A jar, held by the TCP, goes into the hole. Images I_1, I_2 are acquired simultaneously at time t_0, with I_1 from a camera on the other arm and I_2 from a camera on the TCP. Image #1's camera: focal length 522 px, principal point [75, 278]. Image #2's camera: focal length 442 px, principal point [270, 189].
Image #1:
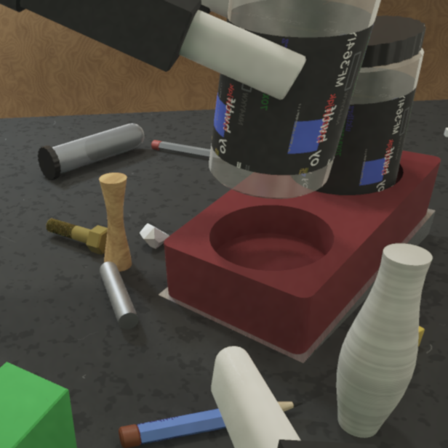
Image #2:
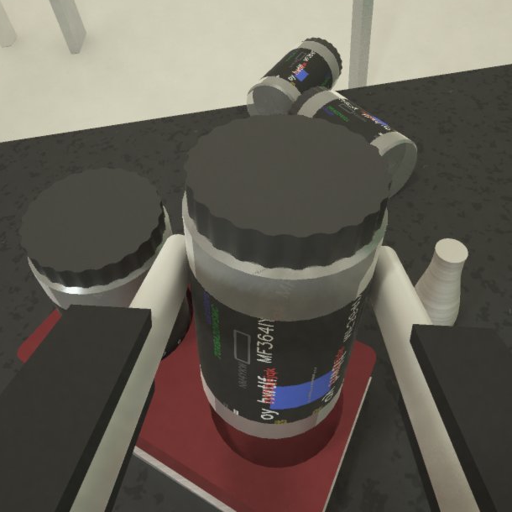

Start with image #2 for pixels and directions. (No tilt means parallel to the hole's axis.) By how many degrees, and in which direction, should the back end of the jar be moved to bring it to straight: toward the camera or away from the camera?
8°, toward the camera

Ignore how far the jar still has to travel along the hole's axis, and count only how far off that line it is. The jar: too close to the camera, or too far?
Too close

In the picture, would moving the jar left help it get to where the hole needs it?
No

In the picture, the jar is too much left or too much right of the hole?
Too much left

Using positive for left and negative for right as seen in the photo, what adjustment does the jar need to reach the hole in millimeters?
-3 mm
